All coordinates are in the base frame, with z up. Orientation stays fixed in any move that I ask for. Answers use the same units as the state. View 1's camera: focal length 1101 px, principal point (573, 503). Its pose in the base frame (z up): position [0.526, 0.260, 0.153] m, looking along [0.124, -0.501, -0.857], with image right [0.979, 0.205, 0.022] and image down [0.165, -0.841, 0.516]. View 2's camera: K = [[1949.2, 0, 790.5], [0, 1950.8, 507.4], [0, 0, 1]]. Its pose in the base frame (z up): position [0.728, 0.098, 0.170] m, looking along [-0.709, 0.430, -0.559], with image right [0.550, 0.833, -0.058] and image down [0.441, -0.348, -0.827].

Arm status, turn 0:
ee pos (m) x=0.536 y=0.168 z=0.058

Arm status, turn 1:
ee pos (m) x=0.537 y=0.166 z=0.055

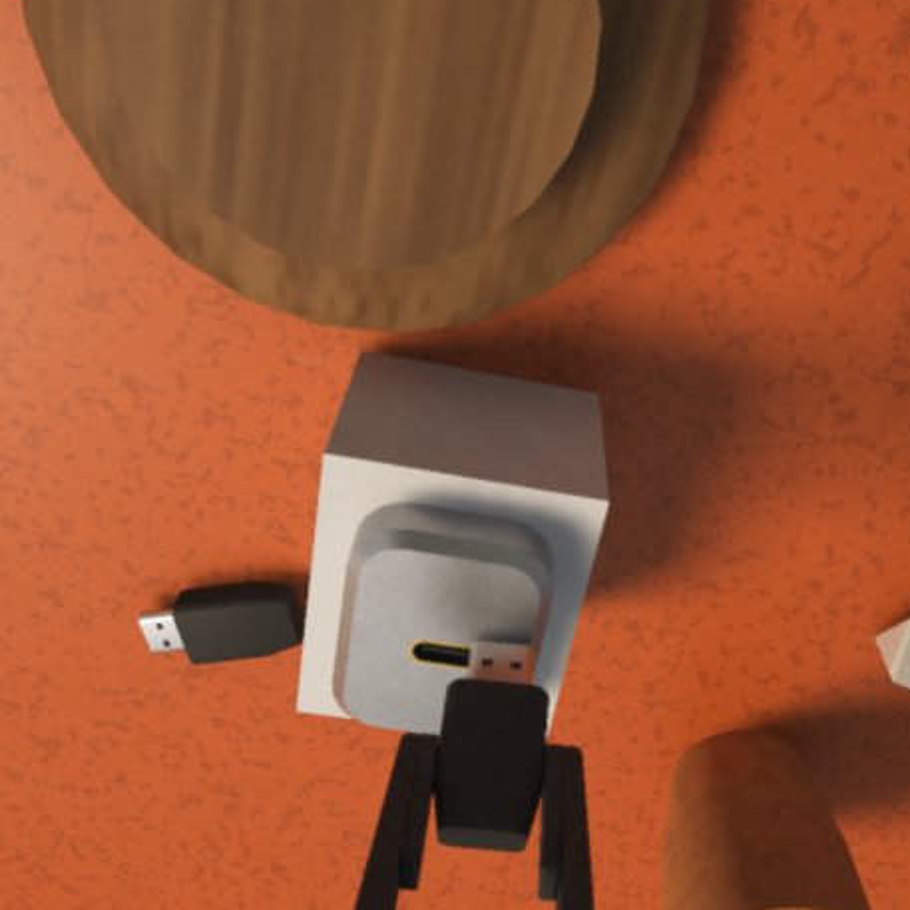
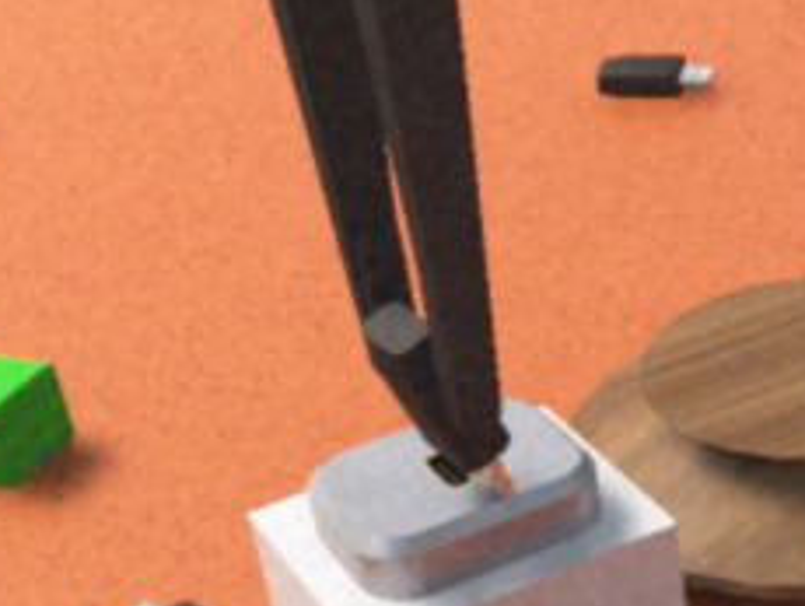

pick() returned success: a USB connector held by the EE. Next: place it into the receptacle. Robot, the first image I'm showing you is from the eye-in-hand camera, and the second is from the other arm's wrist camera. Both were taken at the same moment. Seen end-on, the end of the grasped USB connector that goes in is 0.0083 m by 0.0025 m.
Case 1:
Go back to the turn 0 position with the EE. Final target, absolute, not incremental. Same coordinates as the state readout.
x=0.536 y=0.168 z=0.058
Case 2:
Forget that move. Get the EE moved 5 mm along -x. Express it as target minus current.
x=-0.005 y=0.000 z=0.000
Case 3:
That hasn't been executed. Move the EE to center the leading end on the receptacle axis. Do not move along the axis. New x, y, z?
x=0.530 y=0.163 z=0.055
